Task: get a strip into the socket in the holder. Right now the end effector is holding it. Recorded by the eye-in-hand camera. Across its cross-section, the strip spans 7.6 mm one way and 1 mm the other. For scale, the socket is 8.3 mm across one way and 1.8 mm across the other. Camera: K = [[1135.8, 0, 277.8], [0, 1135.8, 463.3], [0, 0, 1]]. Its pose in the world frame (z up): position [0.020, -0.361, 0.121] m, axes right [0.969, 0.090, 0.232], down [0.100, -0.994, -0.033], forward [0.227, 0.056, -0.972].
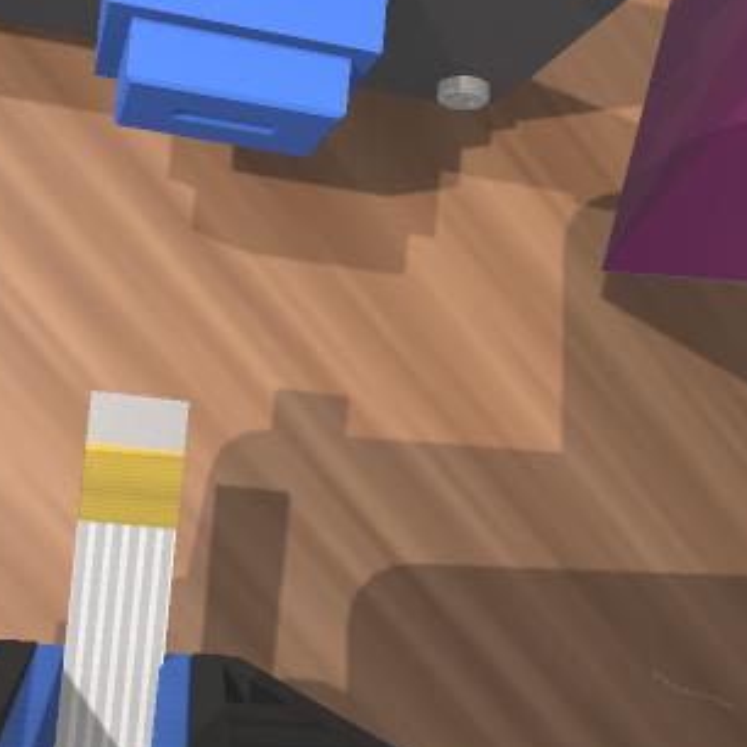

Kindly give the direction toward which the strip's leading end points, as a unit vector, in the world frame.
[0.00, 1.00, 0.00]
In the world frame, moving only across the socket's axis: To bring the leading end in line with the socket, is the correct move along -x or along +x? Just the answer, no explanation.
+x
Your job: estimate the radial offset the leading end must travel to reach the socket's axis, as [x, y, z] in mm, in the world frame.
[5.5, 0.0, -5.4]
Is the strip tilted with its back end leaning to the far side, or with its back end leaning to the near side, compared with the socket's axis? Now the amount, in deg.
0 degrees
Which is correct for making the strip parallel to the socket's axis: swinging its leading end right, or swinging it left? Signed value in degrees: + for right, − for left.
0
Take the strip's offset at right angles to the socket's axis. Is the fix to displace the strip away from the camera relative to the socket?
Yes
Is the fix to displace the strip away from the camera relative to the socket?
Yes
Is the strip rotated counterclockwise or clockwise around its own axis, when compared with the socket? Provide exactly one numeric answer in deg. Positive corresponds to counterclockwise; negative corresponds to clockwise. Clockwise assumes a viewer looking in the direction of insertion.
0
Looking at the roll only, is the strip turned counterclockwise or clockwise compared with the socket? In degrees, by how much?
0 degrees
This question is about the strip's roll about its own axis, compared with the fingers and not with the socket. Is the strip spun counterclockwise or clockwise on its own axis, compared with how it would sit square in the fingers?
clockwise
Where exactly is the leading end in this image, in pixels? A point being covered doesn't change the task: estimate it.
(140, 396)
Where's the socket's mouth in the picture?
(225, 122)
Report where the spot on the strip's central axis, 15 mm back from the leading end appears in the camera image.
(121, 589)
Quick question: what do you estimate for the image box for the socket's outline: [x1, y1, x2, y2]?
[175, 110, 274, 133]
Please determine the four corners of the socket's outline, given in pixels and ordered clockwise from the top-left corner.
(178, 110), (274, 127), (270, 133), (175, 117)
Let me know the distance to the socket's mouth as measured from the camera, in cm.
10.1 cm
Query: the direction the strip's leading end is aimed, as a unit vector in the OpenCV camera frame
[0.09, -0.99, 0.06]
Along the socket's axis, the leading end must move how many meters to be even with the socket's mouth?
0.0247 m
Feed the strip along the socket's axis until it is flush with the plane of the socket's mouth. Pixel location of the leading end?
(170, 88)
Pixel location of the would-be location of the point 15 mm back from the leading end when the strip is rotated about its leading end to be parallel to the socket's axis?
(121, 589)
